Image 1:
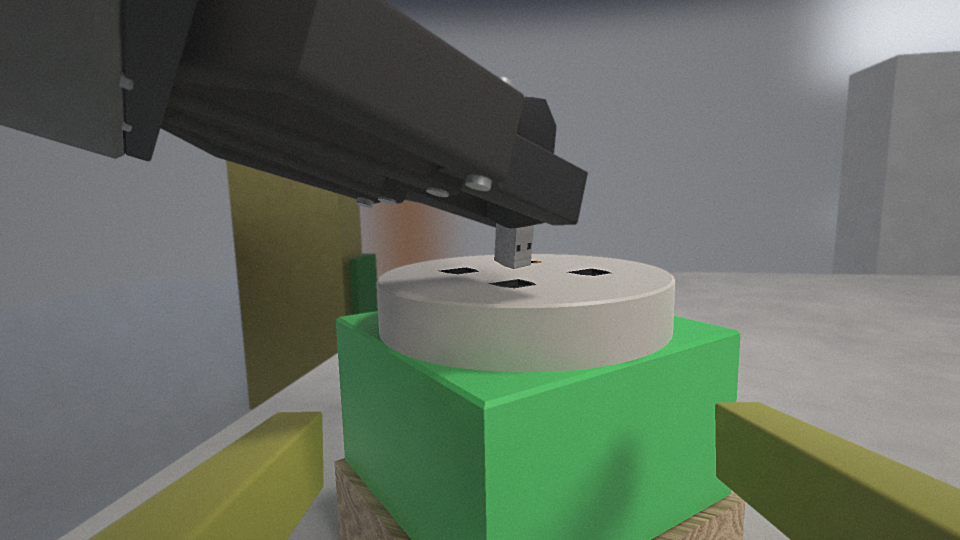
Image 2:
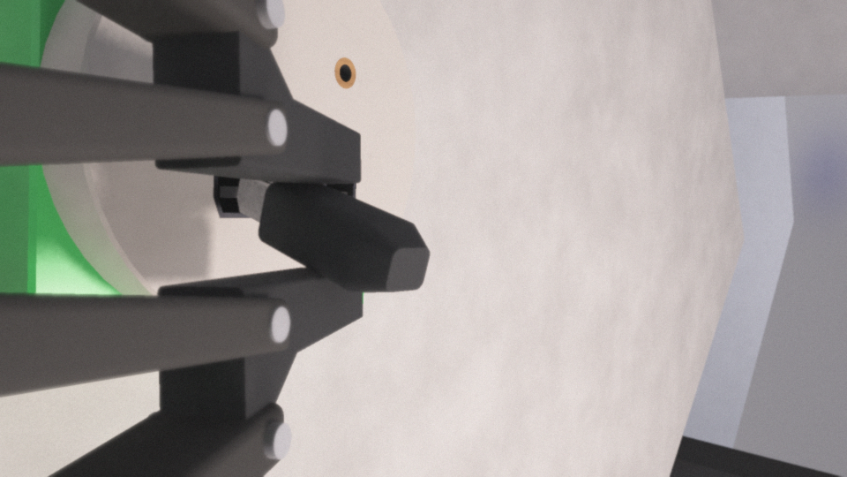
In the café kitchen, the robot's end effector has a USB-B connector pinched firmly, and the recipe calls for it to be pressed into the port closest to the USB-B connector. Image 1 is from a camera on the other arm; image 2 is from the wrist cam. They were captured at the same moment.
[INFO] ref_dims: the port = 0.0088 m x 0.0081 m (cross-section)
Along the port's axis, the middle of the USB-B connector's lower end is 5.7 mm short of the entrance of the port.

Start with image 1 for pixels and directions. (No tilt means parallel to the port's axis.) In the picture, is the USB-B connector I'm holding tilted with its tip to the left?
Yes

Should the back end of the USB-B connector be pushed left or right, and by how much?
Left, 4°

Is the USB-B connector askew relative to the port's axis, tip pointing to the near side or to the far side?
Far side

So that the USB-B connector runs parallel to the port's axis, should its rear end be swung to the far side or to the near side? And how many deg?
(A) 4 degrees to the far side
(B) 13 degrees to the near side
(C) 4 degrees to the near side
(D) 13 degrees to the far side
D

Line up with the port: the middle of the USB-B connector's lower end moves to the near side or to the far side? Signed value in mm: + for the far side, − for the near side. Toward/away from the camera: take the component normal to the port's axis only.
0.0
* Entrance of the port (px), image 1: (514, 283)
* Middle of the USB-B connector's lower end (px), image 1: (514, 262)
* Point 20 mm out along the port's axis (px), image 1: (513, 209)
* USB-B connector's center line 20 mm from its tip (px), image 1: (519, 189)
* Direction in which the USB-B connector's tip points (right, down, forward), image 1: [-0.04, 0.92, 0.39]
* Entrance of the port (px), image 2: (236, 192)
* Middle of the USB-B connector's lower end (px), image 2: (255, 193)
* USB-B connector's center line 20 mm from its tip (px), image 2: (319, 225)
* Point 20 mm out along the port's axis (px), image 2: (306, 197)
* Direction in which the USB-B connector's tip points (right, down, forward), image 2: [-0.71, -0.31, 0.63]
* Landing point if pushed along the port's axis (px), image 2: (236, 192)
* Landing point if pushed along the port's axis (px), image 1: (514, 283)
